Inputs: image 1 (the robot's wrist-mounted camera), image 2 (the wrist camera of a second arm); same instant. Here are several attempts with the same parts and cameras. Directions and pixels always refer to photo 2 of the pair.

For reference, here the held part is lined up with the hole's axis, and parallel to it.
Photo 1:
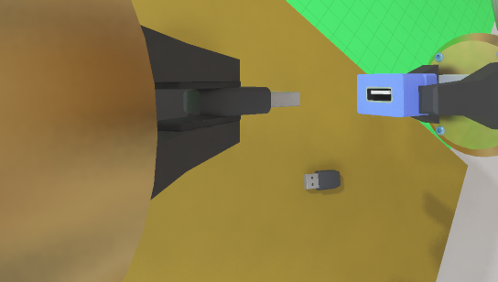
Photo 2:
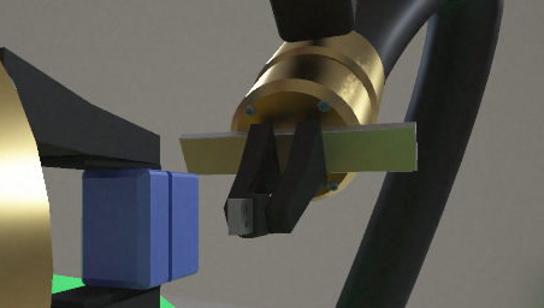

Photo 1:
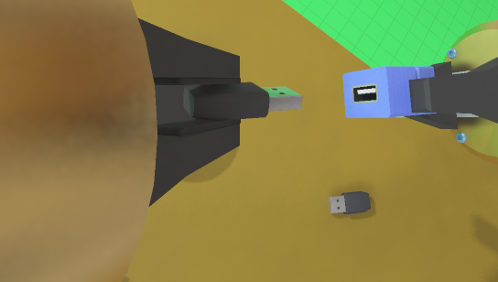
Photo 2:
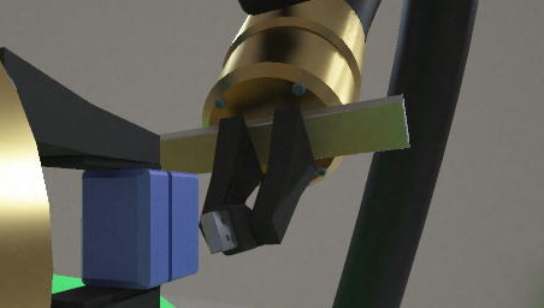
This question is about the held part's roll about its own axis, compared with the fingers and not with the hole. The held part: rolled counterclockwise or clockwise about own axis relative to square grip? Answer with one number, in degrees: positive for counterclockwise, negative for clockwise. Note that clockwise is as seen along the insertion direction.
-13.5
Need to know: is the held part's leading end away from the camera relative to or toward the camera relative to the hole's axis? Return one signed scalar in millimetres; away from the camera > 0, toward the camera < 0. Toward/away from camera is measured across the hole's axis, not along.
0.6
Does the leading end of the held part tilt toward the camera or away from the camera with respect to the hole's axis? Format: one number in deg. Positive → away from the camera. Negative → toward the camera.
0.0
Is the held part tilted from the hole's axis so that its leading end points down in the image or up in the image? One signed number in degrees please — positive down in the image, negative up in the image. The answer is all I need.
0.0
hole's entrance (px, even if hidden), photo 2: [167, 223]
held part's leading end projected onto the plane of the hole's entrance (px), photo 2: [167, 239]
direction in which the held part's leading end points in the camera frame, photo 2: [-0.37, -0.01, -0.93]

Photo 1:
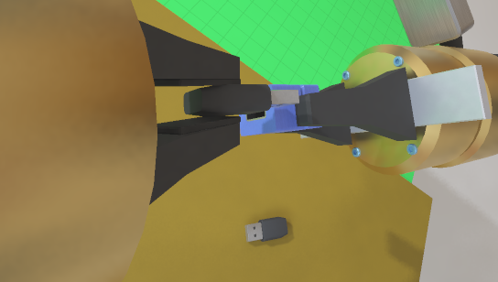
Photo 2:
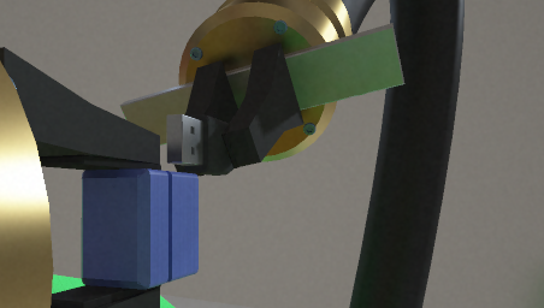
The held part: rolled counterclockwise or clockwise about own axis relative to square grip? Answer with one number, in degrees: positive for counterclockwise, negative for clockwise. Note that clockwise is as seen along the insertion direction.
9.5
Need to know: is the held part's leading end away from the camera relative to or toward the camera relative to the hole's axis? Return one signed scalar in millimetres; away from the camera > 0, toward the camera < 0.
-0.3
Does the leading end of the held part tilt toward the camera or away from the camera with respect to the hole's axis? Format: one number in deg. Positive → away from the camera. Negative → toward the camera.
0.0
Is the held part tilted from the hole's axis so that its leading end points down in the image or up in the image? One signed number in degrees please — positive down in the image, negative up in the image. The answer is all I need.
0.0
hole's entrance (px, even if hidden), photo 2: [167, 223]
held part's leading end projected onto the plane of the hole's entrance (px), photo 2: [173, 138]
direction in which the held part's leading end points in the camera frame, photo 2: [-0.37, -0.01, -0.93]

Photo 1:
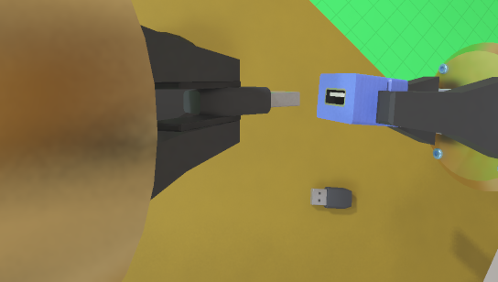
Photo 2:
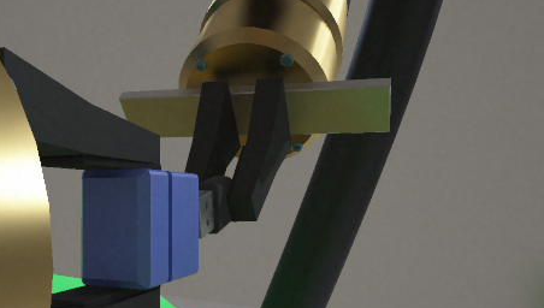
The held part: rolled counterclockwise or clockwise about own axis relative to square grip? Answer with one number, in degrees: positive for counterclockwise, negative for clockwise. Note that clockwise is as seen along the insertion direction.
0.0
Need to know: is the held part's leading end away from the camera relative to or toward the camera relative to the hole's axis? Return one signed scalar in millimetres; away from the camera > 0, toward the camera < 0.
1.8
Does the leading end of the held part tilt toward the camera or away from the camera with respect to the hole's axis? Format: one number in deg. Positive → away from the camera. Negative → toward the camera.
-4.7
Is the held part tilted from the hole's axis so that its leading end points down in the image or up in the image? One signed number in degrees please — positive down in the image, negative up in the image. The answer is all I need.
11.6
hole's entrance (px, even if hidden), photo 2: [167, 223]
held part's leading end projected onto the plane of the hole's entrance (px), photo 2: [161, 221]
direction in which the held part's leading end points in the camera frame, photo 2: [-0.27, 0.18, -0.95]

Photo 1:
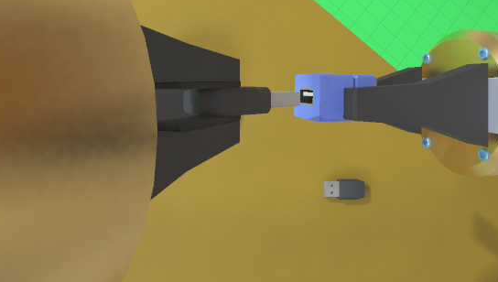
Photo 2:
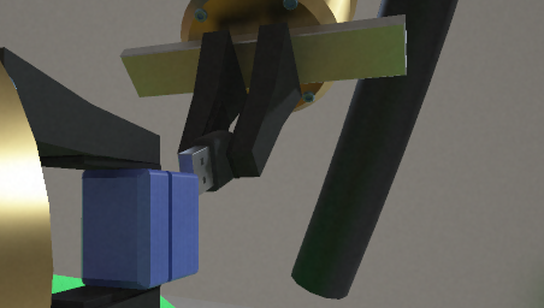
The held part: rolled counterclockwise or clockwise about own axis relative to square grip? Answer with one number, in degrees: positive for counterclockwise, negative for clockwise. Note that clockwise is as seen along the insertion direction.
0.0
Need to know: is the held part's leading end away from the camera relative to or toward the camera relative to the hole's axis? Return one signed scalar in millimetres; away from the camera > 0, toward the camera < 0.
0.2
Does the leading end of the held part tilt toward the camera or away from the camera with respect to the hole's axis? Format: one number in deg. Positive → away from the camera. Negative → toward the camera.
-1.6
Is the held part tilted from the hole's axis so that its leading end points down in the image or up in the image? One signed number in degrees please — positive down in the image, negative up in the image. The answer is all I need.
16.0
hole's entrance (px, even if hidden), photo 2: [167, 223]
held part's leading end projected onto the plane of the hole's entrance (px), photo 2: [166, 173]
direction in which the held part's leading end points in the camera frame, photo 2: [-0.33, 0.27, -0.91]

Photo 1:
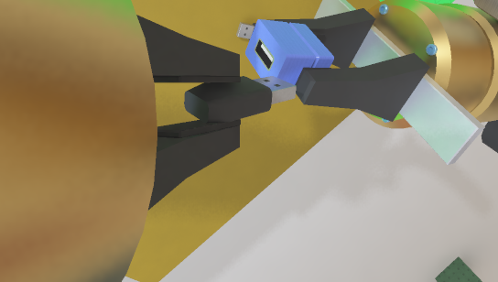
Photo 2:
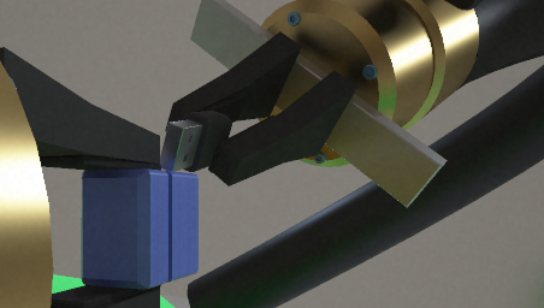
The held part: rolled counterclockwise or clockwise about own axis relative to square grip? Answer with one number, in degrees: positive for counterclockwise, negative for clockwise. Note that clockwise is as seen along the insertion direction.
-17.2
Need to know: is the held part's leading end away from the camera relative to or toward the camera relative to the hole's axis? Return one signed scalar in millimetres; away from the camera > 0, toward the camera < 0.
1.0
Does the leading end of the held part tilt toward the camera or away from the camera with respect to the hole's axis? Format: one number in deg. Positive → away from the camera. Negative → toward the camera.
-2.2
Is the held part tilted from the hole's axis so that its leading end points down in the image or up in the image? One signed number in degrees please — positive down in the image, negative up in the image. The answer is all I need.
11.5
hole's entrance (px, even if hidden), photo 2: [167, 223]
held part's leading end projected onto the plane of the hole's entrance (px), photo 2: [167, 147]
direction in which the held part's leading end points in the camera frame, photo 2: [-0.34, 0.19, -0.92]
